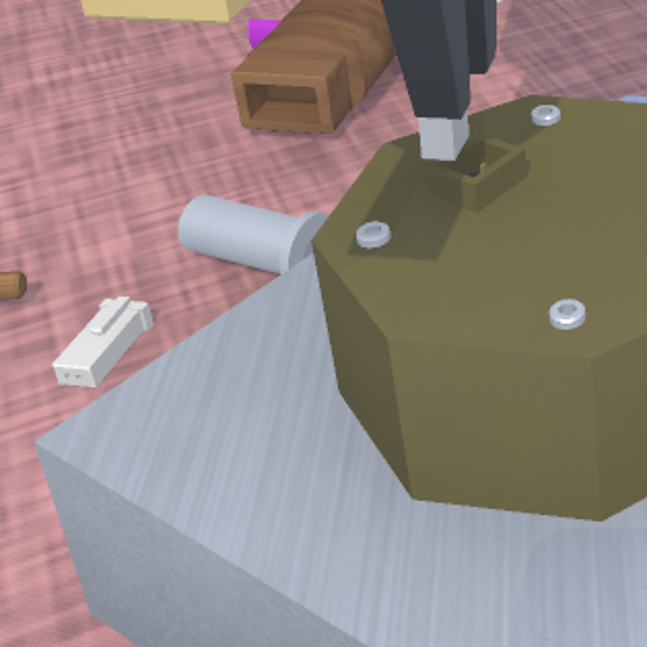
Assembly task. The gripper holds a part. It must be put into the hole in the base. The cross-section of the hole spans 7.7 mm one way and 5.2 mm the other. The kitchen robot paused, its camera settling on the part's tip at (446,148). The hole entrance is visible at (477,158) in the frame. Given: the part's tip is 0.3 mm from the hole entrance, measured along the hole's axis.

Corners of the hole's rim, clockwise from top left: (443,166), (481,140), (511,151), (473,177)

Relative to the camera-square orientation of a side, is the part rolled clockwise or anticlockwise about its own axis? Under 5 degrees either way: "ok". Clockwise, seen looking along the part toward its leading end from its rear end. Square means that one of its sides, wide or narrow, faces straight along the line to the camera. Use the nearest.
Clockwise
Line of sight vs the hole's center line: 59 degrees
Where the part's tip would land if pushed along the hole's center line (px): (446,150)

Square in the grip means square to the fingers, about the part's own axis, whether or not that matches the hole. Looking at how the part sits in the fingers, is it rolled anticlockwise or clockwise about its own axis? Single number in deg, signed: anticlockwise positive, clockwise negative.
0
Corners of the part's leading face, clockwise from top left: (437,135), (469,137), (454,162), (422,160)

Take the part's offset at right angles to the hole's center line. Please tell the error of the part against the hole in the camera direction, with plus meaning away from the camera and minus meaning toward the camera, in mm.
+3 mm
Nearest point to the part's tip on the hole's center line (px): (477,156)

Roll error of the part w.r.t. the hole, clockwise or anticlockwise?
Anticlockwise

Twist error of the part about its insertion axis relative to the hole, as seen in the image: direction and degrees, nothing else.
counterclockwise 26°
